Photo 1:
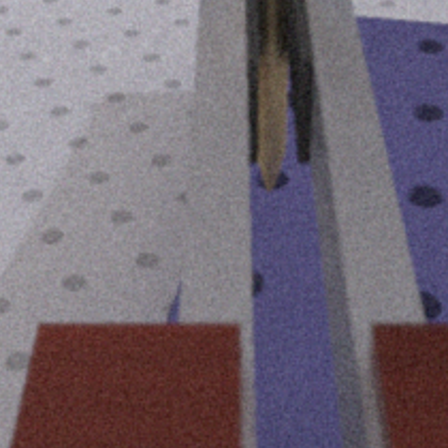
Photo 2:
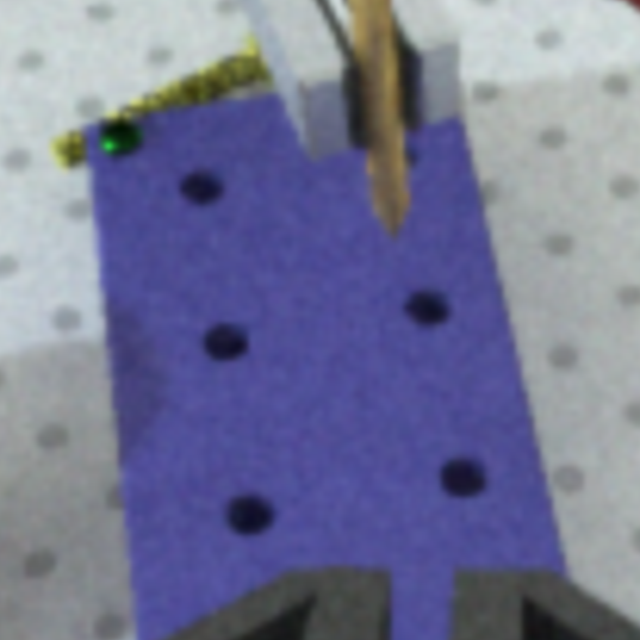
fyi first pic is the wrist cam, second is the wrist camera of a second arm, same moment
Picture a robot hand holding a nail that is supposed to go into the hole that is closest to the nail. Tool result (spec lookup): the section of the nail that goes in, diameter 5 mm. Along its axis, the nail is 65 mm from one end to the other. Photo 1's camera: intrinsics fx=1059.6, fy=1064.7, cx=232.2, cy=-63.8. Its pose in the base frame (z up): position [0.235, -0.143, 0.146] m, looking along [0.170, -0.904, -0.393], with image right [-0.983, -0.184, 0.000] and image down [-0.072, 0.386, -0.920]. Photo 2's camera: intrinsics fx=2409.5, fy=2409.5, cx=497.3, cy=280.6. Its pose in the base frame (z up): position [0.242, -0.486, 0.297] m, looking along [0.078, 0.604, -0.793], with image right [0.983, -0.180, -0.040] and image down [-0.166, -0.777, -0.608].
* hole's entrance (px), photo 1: [244, 282]
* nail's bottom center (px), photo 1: [269, 190]
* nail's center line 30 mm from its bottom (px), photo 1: [271, 20]
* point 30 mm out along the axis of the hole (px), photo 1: [245, 129]
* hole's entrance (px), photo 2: [429, 307]
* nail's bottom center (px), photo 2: [393, 236]
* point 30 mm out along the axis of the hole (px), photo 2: [415, 171]
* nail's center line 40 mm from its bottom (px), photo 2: [374, 42]
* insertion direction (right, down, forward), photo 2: [0.04, 0.61, 0.79]
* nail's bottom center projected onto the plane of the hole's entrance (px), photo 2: [403, 317]
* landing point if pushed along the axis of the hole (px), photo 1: [268, 281]
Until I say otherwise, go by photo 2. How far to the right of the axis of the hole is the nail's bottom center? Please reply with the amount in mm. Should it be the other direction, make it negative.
-3.8
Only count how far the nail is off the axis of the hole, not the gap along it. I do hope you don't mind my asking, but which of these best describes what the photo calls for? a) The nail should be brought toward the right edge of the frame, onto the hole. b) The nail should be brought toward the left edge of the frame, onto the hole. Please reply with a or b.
a
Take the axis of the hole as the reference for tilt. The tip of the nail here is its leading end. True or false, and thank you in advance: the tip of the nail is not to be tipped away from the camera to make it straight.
True
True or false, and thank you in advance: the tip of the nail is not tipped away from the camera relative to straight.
False
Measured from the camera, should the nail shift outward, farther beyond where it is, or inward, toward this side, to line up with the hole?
Outward
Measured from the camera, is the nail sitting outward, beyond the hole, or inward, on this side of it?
Inward
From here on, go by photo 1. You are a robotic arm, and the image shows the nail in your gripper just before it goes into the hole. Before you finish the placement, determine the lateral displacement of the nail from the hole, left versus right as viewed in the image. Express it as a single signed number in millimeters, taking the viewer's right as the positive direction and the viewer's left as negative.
+4.0 mm
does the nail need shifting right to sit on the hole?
no
